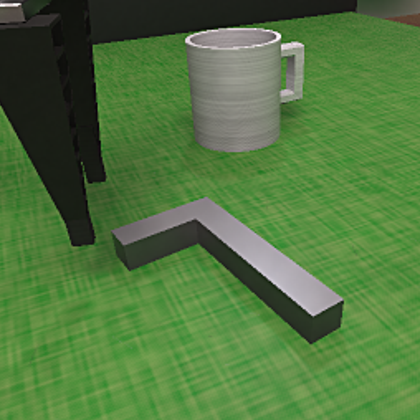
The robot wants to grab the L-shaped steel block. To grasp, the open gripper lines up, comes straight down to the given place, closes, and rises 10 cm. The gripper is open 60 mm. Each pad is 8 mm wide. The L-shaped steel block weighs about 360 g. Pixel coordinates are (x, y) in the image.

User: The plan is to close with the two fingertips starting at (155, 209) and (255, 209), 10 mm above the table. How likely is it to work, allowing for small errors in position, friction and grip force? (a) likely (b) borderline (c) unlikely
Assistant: c
